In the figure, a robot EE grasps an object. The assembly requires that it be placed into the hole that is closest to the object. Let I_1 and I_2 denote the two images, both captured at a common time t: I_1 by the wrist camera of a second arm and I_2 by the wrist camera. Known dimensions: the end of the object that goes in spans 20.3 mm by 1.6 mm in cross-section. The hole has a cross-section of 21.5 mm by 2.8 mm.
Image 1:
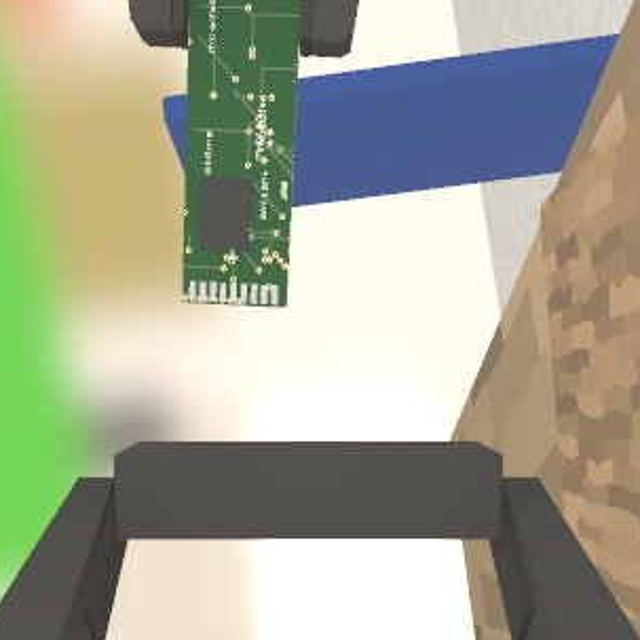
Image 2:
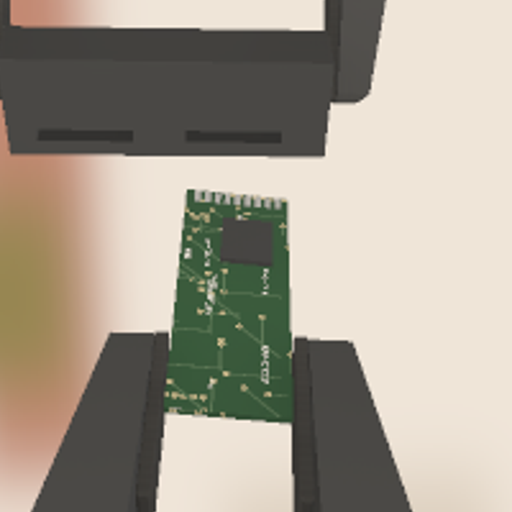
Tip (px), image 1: (234, 304)
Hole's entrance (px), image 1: (236, 443)
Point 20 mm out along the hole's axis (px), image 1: (234, 344)
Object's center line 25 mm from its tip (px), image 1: (239, 168)
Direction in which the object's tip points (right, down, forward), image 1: [-0.06, 0.98, 0.20]
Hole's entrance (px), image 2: (233, 137)
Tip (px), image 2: (236, 197)
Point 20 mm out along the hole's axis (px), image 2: (236, 186)
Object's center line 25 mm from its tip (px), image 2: (233, 273)
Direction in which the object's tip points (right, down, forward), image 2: [0.03, -0.70, 0.71]
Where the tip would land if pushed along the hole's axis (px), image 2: (232, 127)
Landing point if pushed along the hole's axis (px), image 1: (237, 445)
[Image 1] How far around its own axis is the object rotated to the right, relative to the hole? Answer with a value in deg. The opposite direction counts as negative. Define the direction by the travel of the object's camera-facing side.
-4
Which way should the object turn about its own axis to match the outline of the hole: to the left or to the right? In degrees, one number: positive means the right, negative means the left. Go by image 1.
4
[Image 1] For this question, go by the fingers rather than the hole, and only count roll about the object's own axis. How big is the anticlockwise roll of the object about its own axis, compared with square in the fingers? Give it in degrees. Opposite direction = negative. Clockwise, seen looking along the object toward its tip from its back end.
-4
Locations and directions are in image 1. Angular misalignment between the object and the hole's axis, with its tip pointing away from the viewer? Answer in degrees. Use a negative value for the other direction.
0
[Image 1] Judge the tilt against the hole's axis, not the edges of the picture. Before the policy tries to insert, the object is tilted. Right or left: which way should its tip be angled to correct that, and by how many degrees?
Right, 3 degrees
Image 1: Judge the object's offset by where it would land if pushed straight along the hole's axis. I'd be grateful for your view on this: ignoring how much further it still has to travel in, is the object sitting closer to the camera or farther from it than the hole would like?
closer
